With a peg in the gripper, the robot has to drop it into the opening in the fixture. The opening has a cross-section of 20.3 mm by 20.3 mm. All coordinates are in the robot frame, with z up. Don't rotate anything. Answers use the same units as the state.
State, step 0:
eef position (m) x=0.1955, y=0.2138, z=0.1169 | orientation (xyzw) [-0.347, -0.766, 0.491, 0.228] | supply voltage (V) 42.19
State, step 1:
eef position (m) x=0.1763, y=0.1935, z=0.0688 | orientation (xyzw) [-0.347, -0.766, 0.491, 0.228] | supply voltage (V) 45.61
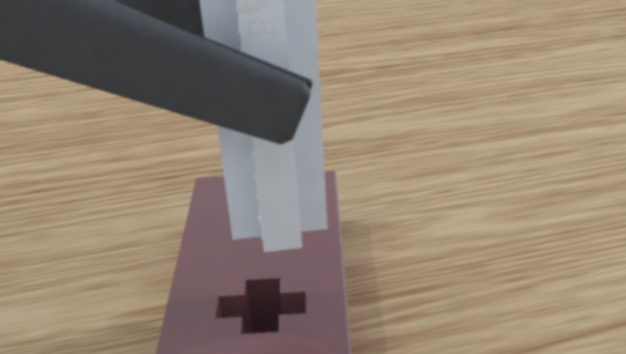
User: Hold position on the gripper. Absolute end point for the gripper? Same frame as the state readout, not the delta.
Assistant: x=0.1763, y=0.1935, z=0.0688
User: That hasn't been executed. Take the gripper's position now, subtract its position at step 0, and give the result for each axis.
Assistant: x=-0.0192, y=-0.0203, z=-0.0481
